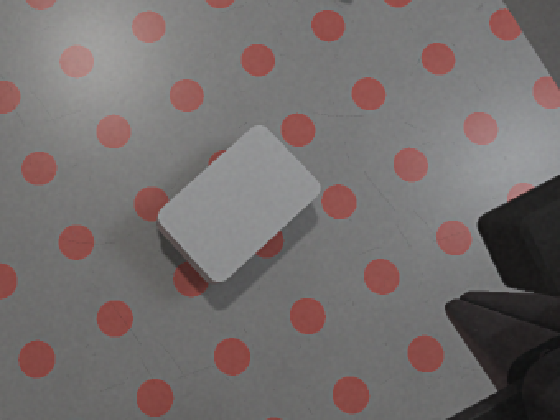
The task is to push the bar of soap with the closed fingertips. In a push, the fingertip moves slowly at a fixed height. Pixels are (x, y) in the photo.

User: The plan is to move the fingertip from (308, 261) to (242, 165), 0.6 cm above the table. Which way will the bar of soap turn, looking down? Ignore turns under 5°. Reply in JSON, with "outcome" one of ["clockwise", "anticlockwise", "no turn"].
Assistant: {"outcome": "anticlockwise"}
